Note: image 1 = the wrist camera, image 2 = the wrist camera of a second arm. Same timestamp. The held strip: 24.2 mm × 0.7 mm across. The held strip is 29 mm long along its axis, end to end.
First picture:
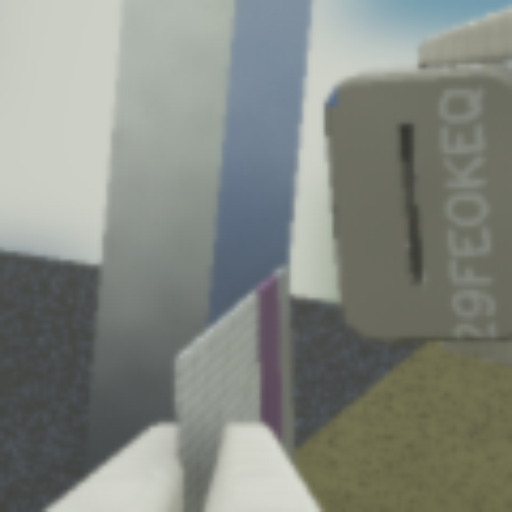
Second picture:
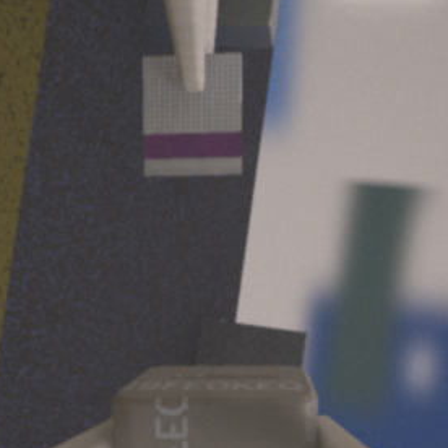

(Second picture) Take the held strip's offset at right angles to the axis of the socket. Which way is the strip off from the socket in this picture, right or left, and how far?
Left, 7.1 mm
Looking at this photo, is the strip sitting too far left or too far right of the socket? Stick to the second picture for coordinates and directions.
It's sitting too far left.
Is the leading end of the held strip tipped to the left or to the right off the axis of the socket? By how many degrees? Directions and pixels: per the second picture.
Left, 0.2°
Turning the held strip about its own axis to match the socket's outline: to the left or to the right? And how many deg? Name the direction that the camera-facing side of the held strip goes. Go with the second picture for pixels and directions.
Right, 3.7°
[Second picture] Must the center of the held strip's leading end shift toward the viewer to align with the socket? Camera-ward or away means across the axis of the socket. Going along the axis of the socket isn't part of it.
Yes
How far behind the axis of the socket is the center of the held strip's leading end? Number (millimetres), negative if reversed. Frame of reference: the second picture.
7.6
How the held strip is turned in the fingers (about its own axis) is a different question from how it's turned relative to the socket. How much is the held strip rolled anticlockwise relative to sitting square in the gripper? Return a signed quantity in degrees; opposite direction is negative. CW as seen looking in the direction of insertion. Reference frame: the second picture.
0.7
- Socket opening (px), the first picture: [411, 207]
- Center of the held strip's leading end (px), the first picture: [289, 373]
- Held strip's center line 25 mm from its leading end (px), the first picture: [200, 480]
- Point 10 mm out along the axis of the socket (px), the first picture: [400, 221]
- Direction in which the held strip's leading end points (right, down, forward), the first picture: [0.26, -0.13, 0.96]
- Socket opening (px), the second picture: [224, 376]
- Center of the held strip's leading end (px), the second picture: [192, 175]
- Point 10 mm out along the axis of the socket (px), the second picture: [224, 334]
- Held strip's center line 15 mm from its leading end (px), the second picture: [192, 112]
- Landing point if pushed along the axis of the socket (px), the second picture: [195, 370]
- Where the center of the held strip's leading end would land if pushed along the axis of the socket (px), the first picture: [373, 259]
